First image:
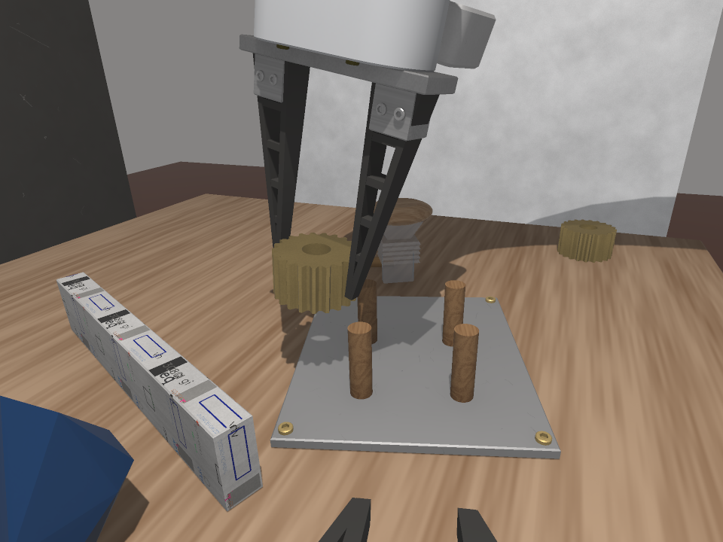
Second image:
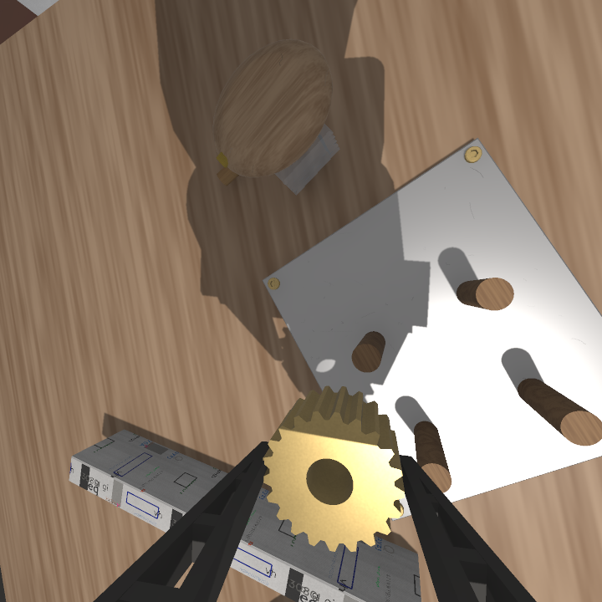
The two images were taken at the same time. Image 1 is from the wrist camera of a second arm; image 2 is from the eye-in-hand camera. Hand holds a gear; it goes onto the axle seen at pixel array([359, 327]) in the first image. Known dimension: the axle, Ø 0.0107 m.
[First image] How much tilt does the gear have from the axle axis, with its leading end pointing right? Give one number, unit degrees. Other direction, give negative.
-3.8
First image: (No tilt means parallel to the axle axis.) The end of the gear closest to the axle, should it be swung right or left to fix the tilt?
It should be swung right.
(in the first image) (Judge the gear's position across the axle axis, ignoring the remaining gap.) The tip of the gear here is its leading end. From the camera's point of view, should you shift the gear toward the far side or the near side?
The near side
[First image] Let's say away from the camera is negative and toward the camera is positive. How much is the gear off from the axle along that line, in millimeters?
-28.8 mm
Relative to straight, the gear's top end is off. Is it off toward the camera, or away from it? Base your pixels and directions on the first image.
toward
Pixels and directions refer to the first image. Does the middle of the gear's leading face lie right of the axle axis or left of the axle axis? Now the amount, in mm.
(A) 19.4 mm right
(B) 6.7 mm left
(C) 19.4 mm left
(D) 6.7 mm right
C
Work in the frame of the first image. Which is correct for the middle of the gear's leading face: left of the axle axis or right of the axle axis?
left
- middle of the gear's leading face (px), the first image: [316, 291]
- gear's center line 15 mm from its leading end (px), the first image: [316, 264]
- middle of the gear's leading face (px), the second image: [337, 441]
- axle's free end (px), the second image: [434, 478]
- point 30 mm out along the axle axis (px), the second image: [448, 550]
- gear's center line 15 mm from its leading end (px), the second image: [332, 465]
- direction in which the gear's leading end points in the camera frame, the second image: [0.23, -0.04, 0.97]
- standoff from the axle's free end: 5.1 mm
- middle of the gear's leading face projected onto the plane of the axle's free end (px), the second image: [340, 435]
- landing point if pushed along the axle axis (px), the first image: [316, 300]
